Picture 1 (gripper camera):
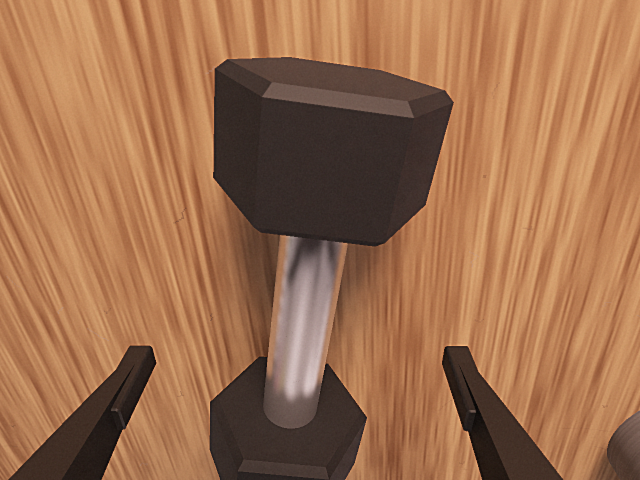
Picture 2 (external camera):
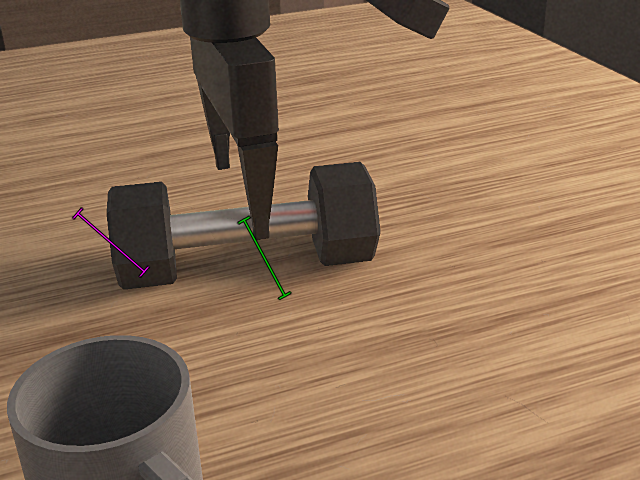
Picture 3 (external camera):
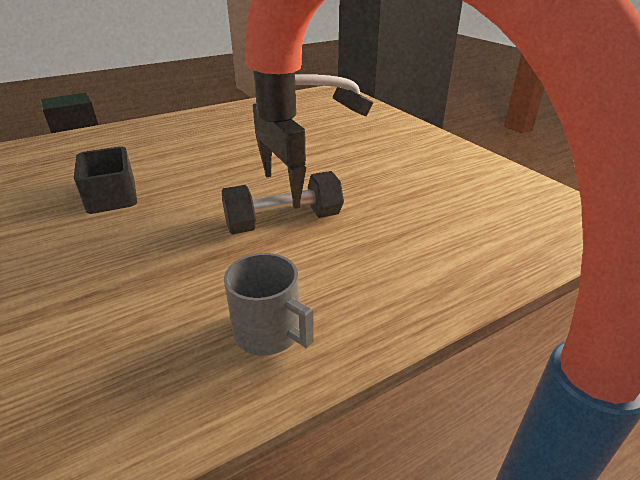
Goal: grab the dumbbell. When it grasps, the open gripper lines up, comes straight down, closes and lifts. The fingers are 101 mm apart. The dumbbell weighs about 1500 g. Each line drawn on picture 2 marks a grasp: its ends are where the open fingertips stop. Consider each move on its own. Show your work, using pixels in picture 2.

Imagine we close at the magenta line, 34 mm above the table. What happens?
Open fingertips: [77, 213] and [144, 271]
Way in: clear.
The fingers overlap it by 28 mm from their tips.
They meet a corner or a slope.
That's too steep for friction to hold.
Answer: It slips out of the fingers as they lift.

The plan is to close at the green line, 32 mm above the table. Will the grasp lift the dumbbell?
Open fingertips: [244, 220] and [284, 295]
Way in: a finger hits the dumbbell at [238, 208].
Answer: No.
